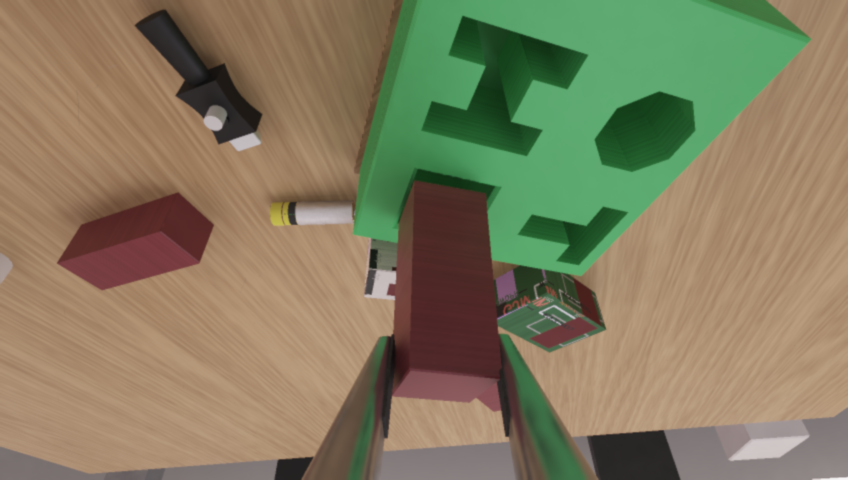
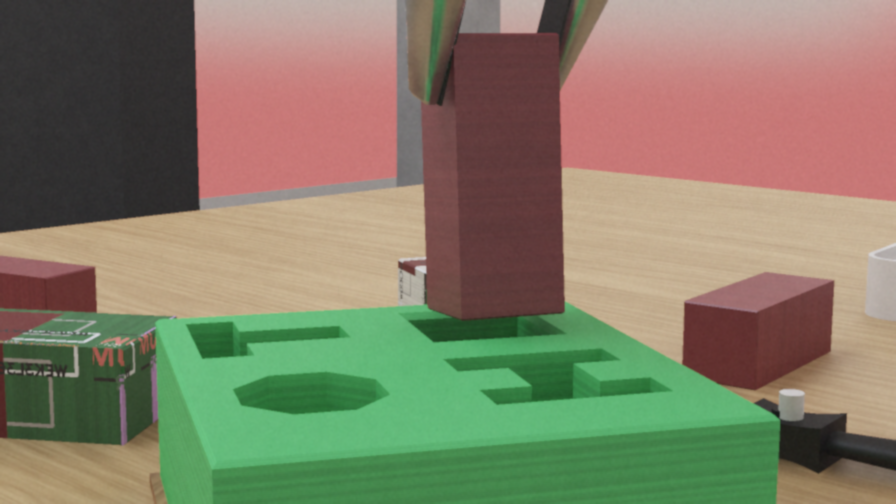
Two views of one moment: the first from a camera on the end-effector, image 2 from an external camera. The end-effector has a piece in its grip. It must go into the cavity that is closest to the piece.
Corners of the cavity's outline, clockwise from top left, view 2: (405, 314), (517, 307), (558, 332), (438, 340)
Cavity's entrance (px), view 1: (444, 208)
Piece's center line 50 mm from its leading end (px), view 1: (441, 308)
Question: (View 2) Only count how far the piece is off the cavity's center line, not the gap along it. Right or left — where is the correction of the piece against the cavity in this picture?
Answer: Left
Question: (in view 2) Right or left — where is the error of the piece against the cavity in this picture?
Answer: Right
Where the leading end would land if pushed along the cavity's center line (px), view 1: (439, 202)
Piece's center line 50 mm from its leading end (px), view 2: (490, 143)
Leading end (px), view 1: (440, 208)
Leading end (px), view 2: (494, 311)
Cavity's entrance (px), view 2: (480, 323)
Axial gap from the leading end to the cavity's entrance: 4.1 mm
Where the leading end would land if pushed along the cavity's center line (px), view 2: (494, 325)
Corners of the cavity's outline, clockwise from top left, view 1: (417, 171), (496, 189), (466, 239), (396, 226)
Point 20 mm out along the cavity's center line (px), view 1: (446, 241)
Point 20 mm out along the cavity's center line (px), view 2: (480, 257)
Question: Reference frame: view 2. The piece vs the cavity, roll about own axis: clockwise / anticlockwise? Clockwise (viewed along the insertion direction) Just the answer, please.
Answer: Anticlockwise
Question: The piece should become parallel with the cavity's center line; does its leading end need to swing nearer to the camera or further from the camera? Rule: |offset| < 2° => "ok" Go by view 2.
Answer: Further
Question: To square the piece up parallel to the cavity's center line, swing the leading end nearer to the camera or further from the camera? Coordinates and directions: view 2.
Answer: Further
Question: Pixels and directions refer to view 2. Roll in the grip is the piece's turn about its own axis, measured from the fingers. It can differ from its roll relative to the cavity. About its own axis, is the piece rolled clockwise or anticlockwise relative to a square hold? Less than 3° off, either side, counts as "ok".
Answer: Clockwise
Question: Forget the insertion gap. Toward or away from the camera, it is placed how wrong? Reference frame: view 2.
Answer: Too much toward the camera
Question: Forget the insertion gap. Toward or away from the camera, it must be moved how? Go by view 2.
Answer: Away from the camera
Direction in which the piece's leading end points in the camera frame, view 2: [0.03, 1.00, 0.08]
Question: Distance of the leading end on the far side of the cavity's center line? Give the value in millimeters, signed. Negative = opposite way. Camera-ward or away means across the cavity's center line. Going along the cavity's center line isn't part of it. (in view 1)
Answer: -4.5
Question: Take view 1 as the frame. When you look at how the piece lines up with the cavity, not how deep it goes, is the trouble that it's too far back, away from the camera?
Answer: No
